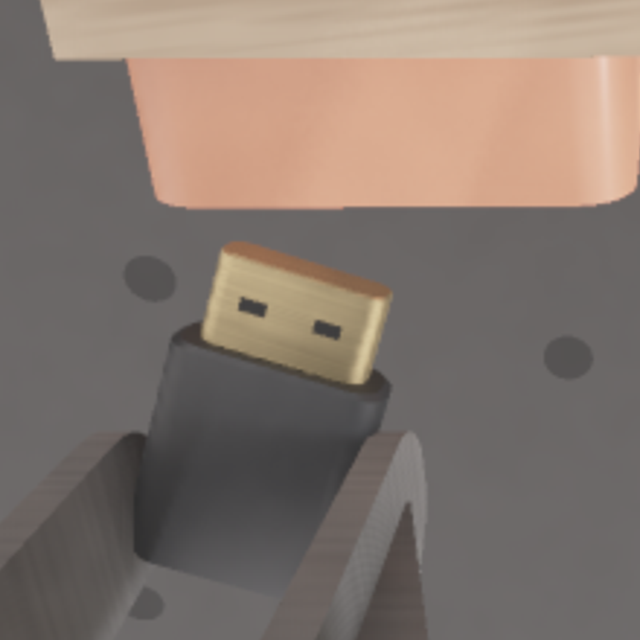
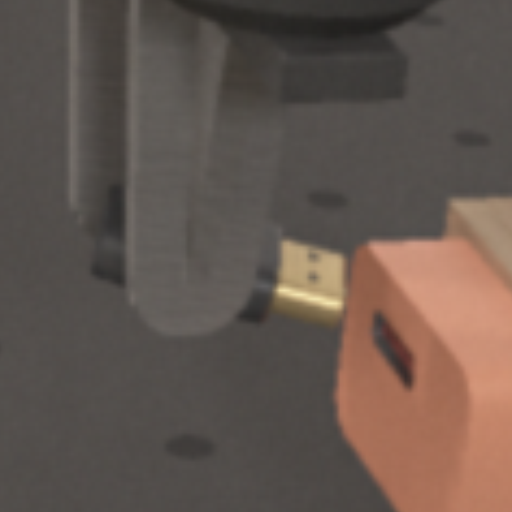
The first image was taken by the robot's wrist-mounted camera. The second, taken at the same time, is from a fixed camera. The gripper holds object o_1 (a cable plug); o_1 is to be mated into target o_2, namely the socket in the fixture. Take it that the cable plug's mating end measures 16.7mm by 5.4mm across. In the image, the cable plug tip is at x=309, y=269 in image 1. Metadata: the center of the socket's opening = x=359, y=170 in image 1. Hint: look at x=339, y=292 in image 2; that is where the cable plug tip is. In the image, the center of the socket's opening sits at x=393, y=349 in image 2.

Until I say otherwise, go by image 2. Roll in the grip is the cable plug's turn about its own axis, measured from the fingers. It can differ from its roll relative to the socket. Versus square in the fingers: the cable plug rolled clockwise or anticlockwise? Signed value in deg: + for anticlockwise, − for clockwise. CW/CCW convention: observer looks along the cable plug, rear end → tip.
-2.0
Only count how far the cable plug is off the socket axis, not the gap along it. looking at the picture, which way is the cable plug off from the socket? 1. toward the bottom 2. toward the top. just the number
2
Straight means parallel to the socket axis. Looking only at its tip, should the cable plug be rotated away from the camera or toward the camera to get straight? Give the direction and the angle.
Away from the camera, 11.6°
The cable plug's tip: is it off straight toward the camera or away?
Toward, by 11.6°.
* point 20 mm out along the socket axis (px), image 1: x=382, y=342
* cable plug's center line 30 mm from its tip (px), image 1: x=238, y=534
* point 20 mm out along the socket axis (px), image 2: x=256, y=360
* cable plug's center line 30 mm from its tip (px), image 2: x=127, y=236
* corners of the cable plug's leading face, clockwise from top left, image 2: x=344, y=252, x=346, y=299, x=334, y=333, x=332, y=285
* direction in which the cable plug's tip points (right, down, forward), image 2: [0.92, 0.28, 0.29]
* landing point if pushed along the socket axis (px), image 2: x=389, y=289
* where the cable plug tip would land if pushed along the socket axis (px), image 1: x=298, y=198
